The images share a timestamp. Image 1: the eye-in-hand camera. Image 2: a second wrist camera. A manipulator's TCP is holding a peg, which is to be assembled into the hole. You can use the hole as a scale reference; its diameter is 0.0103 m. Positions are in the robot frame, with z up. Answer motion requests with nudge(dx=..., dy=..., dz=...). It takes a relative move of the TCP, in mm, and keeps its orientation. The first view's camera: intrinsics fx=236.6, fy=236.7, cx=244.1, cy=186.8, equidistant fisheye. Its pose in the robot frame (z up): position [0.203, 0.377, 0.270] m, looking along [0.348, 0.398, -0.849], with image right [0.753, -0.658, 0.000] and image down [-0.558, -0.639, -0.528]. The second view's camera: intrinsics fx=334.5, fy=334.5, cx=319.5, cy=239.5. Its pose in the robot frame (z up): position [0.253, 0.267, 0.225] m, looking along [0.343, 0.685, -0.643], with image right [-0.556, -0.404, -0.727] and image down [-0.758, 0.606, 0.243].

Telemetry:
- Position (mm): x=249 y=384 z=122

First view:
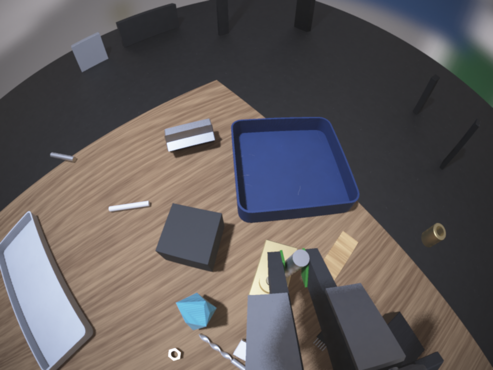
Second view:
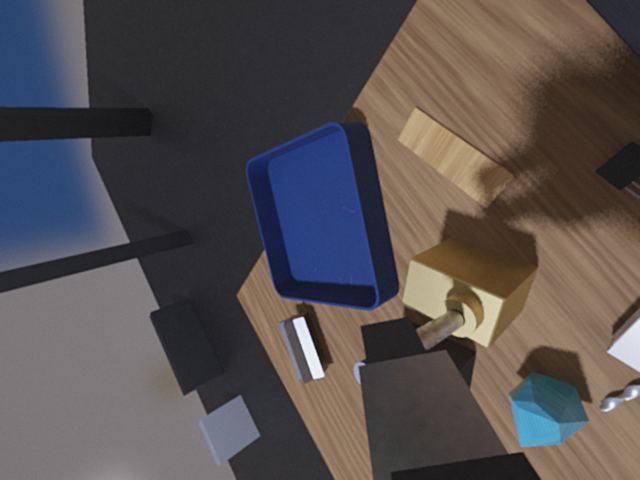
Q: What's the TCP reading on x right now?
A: 249
